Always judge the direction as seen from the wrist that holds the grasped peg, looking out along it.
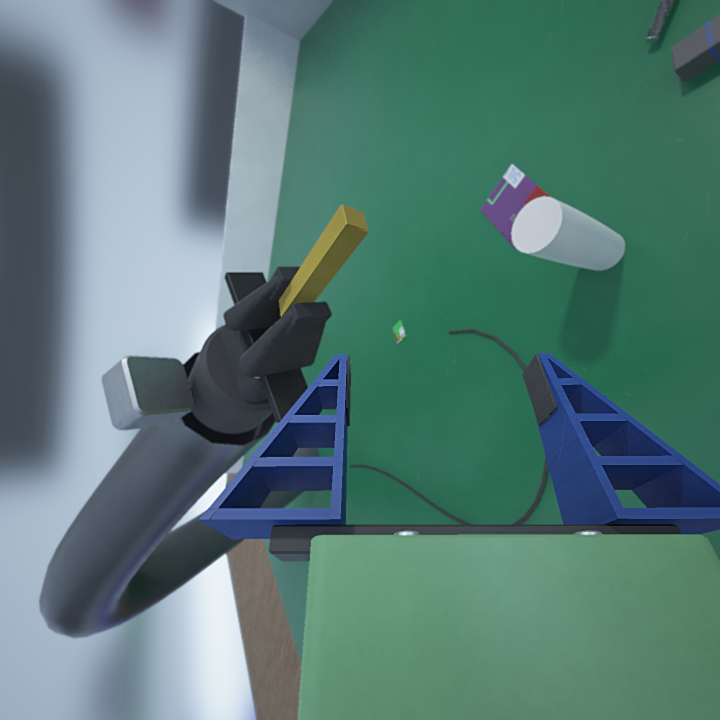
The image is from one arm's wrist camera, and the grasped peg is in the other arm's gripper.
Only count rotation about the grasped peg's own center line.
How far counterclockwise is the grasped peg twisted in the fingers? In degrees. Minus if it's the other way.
15

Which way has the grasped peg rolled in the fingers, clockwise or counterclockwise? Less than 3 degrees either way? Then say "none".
counterclockwise

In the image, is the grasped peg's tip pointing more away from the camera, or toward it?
toward
